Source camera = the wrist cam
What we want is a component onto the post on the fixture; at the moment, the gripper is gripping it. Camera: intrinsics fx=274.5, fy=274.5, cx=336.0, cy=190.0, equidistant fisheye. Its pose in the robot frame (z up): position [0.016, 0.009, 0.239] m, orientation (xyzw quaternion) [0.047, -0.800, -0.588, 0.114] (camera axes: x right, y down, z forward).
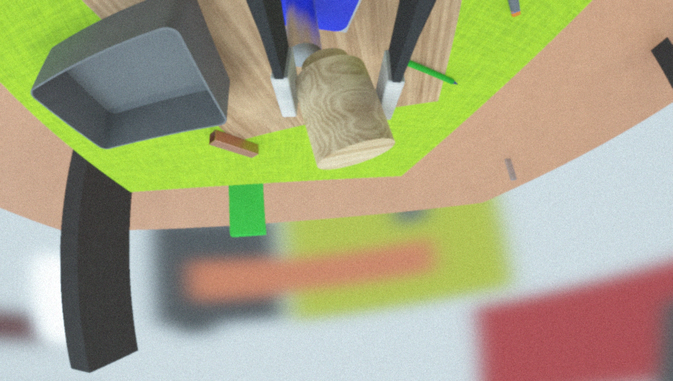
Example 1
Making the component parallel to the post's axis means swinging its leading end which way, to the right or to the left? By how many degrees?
9° right

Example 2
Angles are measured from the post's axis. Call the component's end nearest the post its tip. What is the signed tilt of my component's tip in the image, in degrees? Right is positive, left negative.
-9°

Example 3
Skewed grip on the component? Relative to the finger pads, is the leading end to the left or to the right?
left

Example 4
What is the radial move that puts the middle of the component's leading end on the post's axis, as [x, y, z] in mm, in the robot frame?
[11.7, 4.1, 0.0]

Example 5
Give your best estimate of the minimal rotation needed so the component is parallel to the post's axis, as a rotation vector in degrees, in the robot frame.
[6, 11, 0]

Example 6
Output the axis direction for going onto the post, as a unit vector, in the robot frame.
[0.00, 0.00, -1.00]

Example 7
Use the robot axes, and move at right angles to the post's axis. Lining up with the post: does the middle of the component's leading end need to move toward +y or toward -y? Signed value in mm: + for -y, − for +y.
-4

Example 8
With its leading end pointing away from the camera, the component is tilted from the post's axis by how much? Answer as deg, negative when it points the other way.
-9

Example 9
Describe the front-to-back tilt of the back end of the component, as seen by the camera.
Leaning away from the camera

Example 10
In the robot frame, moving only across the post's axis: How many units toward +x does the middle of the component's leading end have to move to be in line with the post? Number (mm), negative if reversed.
12
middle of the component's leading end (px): [325, 62]
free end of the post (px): [304, 55]
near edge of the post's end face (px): [302, 43]
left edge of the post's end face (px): [287, 58]
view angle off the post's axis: 45°
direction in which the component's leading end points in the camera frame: [-0.29, -0.95, 0.13]
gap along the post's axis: 10 mm
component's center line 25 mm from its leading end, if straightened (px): [329, 93]
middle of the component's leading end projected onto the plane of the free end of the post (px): [323, 51]
